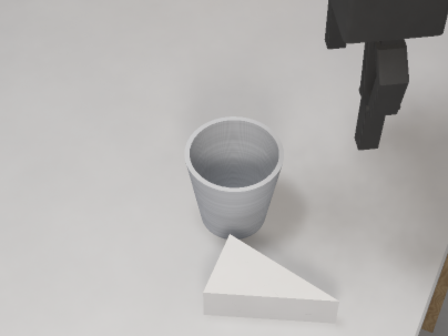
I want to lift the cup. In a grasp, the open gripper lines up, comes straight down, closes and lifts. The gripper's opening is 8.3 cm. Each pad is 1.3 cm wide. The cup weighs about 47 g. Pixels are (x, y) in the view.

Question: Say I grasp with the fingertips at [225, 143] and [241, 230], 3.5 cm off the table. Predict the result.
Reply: It's held firmly, and lifts cleanly.
